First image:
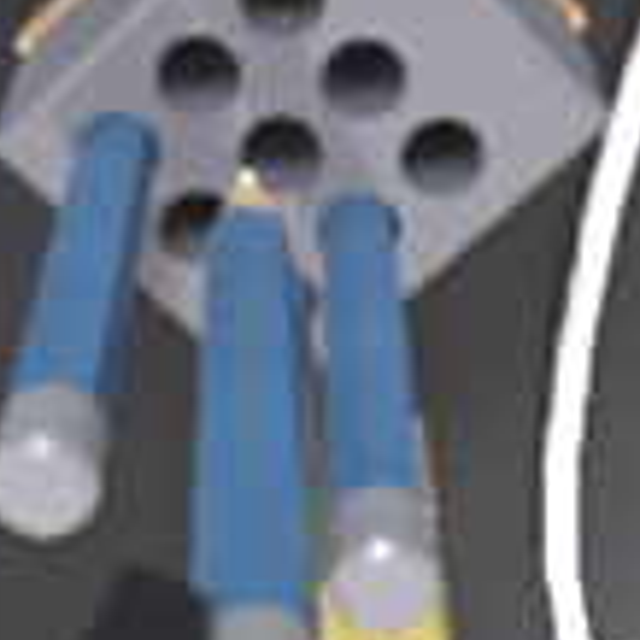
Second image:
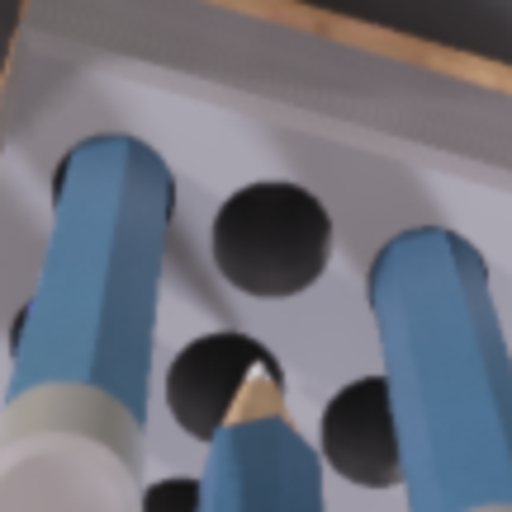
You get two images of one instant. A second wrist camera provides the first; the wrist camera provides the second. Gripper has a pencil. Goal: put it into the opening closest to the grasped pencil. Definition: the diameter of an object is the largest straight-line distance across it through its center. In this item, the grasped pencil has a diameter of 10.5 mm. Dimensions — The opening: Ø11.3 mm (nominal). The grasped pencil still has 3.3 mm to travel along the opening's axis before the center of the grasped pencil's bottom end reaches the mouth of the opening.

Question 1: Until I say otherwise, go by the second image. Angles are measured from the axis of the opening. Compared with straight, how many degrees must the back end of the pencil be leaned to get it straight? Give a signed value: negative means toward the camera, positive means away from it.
-3°
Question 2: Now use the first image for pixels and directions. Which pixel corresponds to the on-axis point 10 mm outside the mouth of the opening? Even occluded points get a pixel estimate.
(279, 184)
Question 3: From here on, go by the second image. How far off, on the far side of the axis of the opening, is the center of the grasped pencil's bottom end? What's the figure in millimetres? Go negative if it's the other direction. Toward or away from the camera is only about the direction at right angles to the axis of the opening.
-2.9
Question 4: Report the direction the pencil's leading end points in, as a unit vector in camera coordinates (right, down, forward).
[-0.02, -0.42, 0.91]
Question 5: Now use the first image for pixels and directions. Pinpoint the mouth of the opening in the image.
(279, 155)
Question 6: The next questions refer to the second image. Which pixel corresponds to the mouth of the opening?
(225, 389)
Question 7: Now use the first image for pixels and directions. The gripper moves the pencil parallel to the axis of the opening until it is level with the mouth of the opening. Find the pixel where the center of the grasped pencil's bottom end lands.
(248, 163)
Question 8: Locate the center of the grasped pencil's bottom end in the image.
(247, 172)
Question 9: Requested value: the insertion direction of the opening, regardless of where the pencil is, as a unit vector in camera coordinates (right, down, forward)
[0.01, -0.45, 0.89]
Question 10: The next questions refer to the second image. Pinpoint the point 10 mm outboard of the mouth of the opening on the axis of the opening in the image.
(225, 422)
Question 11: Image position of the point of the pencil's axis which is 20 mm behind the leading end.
(259, 448)
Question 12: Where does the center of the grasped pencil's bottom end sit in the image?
(258, 369)
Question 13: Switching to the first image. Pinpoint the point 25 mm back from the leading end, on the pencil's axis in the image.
(248, 243)
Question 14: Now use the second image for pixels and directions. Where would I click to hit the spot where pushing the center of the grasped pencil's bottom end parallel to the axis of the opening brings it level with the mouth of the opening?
(258, 359)
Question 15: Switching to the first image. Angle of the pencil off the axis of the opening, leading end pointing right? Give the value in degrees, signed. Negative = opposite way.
-1
